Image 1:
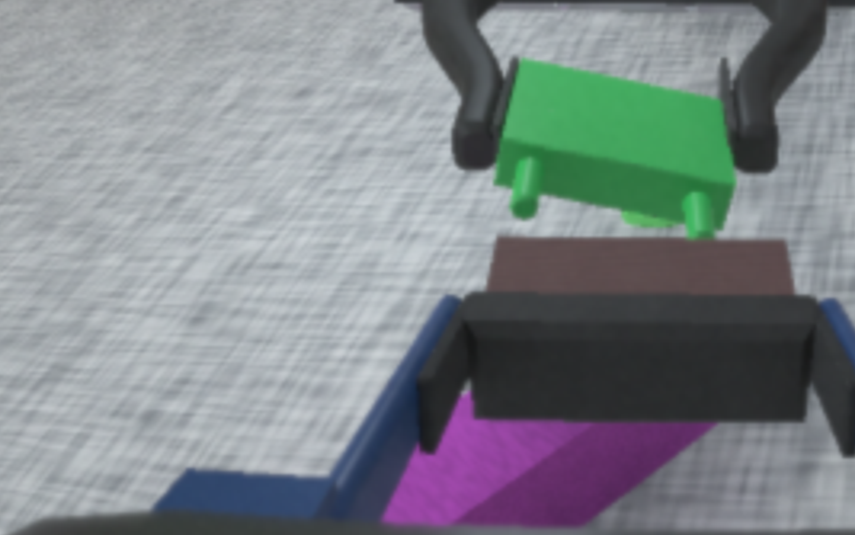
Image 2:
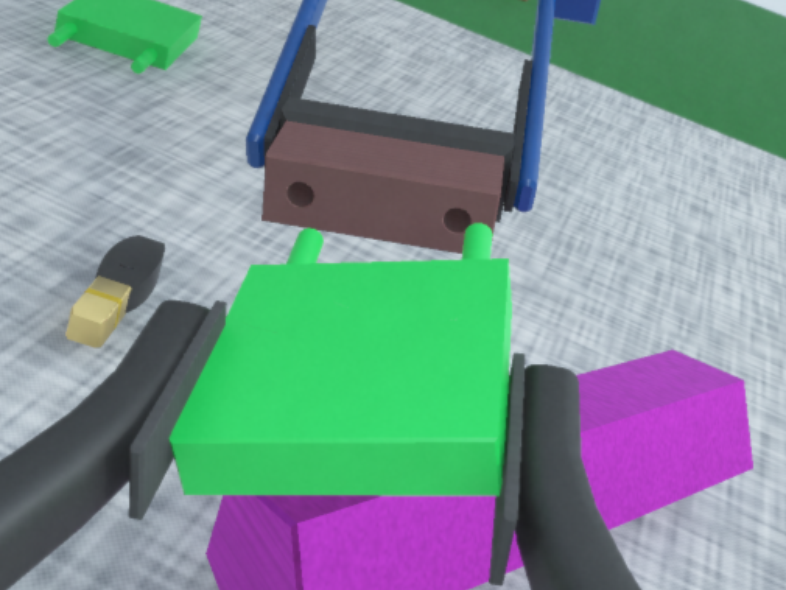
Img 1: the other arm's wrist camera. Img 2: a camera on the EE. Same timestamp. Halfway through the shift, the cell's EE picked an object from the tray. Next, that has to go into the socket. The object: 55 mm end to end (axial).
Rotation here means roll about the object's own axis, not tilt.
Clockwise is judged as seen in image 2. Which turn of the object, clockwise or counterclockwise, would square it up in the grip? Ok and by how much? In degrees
clockwise, 12.4°
